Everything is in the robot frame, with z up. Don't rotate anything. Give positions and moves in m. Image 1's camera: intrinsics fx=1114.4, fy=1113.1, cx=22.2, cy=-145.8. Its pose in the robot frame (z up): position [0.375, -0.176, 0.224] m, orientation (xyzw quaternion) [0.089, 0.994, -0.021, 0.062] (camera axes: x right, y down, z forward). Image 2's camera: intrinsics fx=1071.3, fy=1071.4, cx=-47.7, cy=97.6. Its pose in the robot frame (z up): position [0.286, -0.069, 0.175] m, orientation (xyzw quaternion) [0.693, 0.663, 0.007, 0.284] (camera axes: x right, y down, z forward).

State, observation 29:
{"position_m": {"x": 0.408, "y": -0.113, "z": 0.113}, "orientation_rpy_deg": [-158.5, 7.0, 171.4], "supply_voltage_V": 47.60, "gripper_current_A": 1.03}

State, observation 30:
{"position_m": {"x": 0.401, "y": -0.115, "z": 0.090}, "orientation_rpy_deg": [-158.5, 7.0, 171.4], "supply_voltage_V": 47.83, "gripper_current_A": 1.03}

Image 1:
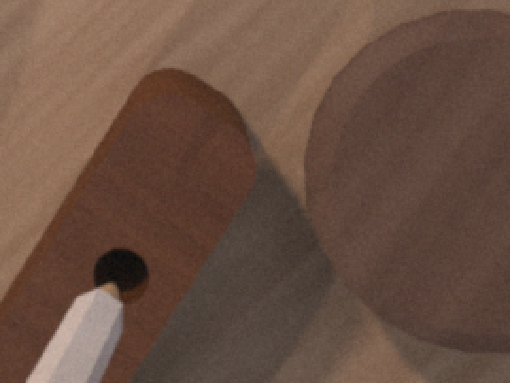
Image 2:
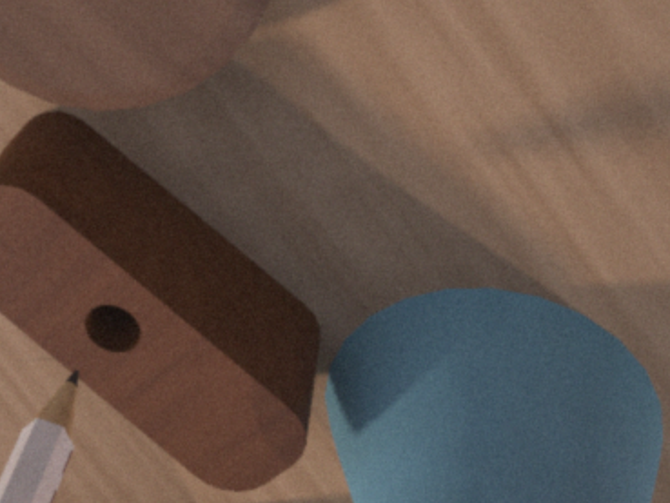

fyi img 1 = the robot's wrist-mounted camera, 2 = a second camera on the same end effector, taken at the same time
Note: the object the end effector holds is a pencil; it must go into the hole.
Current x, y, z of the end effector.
{"x": 0.401, "y": -0.115, "z": 0.090}
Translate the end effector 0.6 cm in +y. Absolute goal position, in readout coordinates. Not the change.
{"x": 0.401, "y": -0.109, "z": 0.090}
